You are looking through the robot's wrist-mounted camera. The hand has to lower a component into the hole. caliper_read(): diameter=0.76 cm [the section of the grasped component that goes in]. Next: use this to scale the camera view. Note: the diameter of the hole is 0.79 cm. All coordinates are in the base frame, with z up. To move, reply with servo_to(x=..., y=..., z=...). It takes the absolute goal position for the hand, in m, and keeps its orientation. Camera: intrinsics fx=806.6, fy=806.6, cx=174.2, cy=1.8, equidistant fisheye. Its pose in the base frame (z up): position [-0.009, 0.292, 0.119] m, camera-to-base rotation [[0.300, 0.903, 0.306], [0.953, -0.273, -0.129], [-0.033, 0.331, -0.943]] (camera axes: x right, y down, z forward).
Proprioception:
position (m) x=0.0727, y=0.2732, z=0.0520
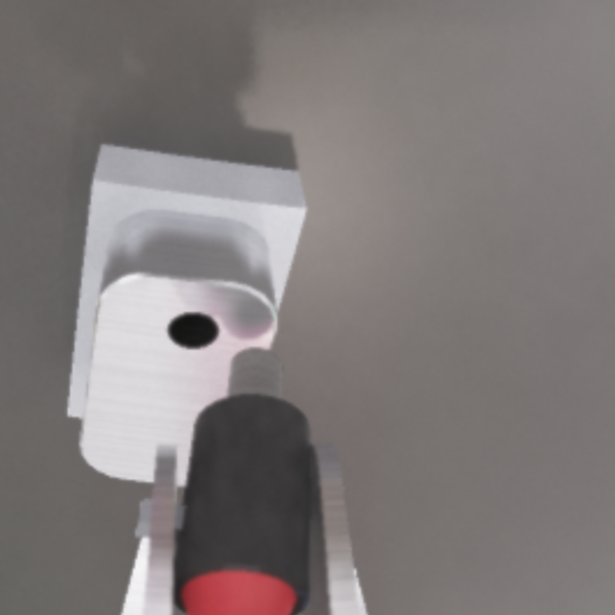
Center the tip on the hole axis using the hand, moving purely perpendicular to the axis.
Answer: servo_to(x=0.0683, y=0.2649, z=0.0520)
